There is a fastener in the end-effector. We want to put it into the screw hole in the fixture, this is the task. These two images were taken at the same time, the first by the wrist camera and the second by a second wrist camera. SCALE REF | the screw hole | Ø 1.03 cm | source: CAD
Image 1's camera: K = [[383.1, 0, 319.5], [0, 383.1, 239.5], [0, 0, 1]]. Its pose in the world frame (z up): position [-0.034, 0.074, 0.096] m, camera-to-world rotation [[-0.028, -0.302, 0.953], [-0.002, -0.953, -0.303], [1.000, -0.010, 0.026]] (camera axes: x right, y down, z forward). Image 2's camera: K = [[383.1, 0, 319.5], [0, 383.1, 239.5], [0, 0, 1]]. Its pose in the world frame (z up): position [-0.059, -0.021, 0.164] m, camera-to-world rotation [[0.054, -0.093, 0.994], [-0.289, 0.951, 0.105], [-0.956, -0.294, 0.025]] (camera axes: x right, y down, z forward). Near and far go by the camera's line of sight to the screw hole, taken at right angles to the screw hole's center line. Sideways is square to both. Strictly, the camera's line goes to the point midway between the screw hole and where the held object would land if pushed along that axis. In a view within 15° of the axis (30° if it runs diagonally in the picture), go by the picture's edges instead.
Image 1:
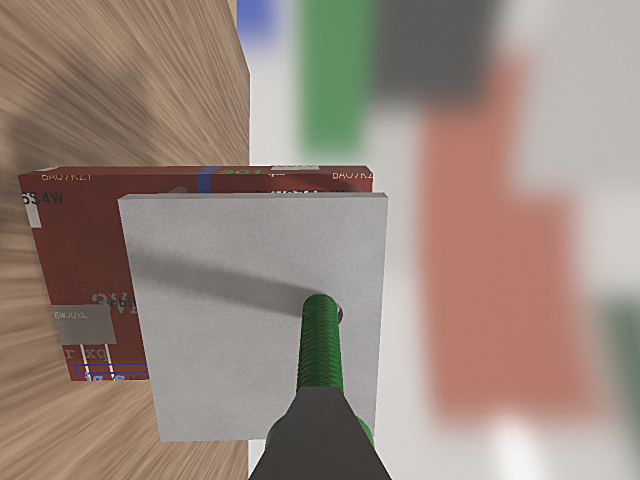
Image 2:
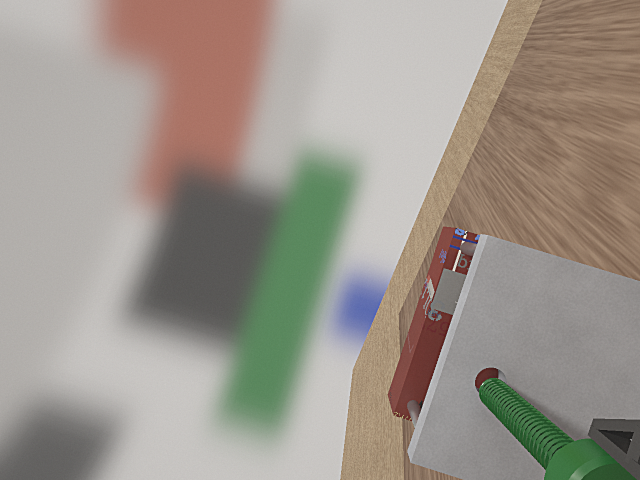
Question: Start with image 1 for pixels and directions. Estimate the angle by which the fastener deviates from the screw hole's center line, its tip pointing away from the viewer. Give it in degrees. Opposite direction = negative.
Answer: -3

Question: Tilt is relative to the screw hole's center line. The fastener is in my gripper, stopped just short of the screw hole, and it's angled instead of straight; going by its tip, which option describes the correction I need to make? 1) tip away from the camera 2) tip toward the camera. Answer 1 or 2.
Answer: 1

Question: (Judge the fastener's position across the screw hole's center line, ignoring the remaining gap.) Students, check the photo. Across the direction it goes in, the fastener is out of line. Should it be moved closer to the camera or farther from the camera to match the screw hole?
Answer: Farther

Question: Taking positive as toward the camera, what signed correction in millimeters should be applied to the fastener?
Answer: -2.7 mm
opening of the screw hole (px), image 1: [325, 315]
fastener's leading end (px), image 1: [319, 307]
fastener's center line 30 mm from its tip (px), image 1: [319, 384]
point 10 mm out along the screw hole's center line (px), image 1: [326, 334]
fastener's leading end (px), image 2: [493, 392]
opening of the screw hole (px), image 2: [490, 382]
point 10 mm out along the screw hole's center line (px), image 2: [504, 397]
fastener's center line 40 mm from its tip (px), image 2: [573, 468]
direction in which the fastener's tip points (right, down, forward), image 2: [0.00, -0.03, 1.00]
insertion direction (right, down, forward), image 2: [0.05, -0.07, 1.00]
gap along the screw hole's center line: 0.4 mm
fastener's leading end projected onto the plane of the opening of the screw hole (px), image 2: [492, 391]
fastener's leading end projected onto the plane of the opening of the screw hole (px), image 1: [319, 307]
